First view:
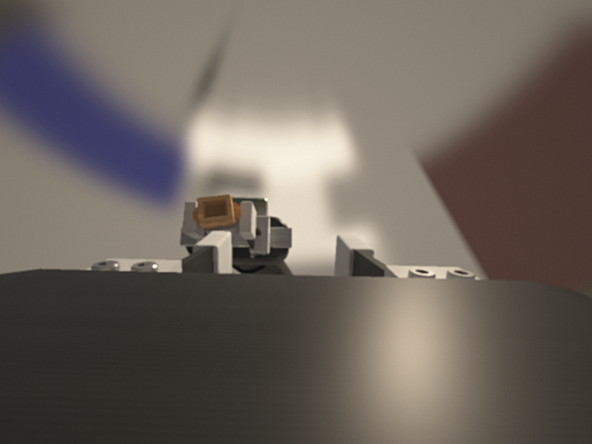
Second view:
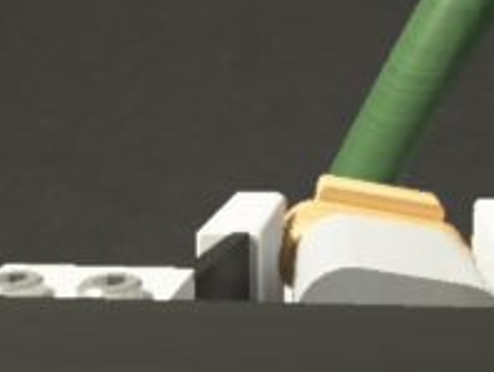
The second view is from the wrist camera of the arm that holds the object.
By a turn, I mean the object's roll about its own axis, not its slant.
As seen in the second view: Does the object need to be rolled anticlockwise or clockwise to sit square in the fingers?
Anticlockwise

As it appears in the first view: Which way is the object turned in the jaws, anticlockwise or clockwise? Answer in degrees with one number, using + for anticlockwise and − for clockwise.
10

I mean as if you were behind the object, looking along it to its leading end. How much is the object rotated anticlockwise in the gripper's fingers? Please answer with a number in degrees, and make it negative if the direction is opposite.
-10
